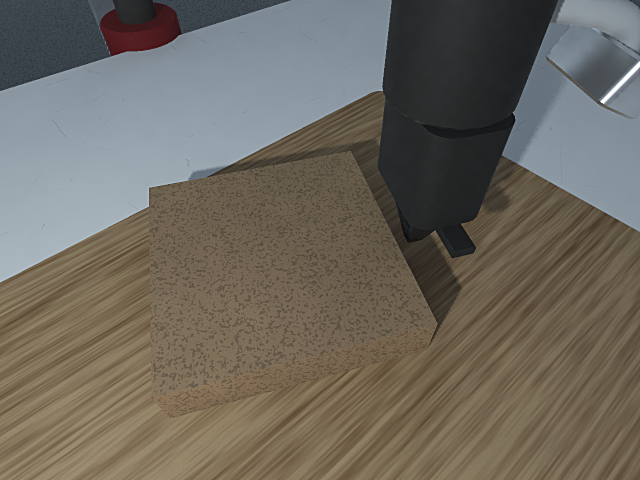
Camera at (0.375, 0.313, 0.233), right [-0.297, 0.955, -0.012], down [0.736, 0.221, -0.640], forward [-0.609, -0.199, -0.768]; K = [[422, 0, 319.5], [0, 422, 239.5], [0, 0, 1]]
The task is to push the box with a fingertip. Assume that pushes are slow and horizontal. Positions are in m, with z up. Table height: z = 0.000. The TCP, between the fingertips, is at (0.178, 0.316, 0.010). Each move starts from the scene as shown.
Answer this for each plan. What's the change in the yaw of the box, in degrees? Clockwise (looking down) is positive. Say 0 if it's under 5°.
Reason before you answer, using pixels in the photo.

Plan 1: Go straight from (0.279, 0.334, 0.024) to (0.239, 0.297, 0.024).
Center of mass: (275, 261)
Path: (420, 373) to (367, 292)
Looking along the push, its line passes 0.038 m right of the center of mass.
Pushing on the right turns it counterclockwise.
Answer: -9

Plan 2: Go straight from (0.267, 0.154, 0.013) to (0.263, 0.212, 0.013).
Center of mass: (275, 261)
Path: (134, 281) to (220, 299)
Looking along the push, its line passes 0.034 m right of the center of mass.
Pushing on the right turns it counterclockwise.
Answer: -10

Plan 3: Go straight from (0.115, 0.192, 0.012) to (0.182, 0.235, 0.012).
Center of mass: (275, 261)
Path: (277, 148) to (299, 215)
Looking along the push, its line passes 0.025 m left of the center of mass.
Pushing on the left turns it clockwise.
Answer: 7
